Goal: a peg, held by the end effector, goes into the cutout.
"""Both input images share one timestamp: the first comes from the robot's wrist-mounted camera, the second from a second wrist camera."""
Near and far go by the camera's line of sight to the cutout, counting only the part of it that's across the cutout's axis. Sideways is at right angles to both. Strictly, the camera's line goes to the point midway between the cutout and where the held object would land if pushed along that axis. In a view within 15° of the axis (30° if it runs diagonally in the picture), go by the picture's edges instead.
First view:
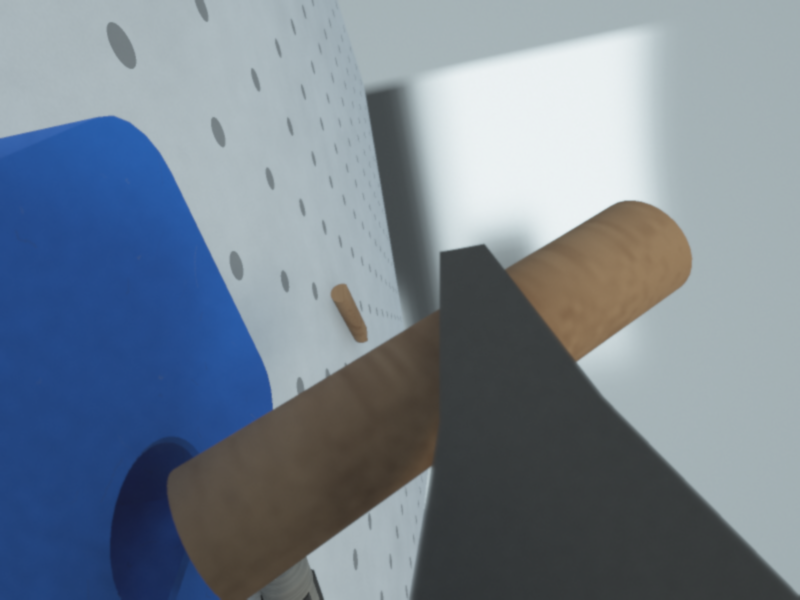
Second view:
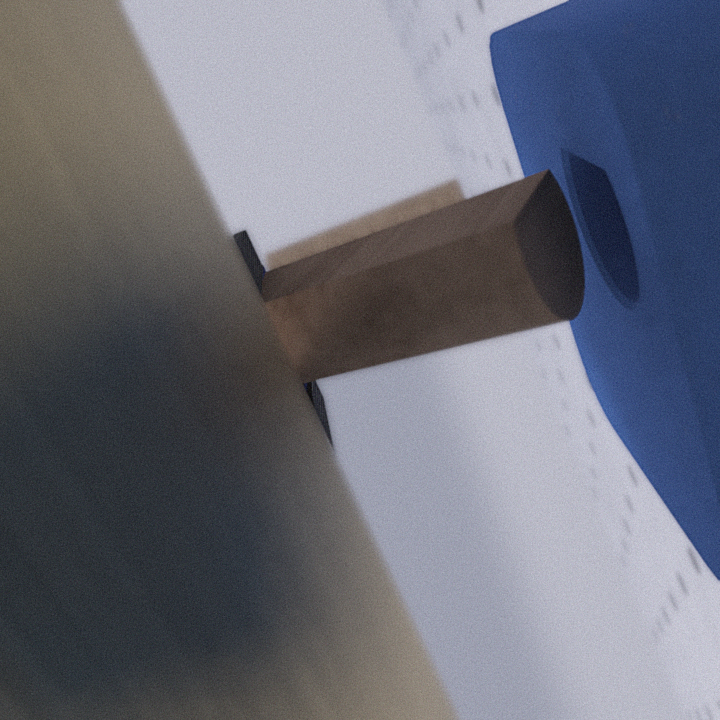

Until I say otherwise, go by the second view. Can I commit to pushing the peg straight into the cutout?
No. Tilt the peg's back end 3.8° down in the image and 28.3° towards the camera, pivoting on its tip. Shift the peg 1.8 mm away from the camera. Then slide it straight in.
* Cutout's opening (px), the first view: [170, 521]
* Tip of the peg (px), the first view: [208, 533]
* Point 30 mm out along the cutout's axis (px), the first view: [431, 484]
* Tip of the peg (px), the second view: [550, 237]
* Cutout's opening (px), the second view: [597, 217]
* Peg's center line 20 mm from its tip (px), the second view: [376, 290]
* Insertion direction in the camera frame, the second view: [0.93, -0.35, -0.13]
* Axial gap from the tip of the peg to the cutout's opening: 4.9 mm
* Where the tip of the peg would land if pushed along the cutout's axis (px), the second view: [602, 217]
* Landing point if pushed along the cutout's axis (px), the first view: [166, 539]
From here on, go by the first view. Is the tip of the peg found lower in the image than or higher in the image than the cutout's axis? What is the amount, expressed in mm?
1.7 mm lower
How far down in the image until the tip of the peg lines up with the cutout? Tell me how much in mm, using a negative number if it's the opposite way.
-1.7
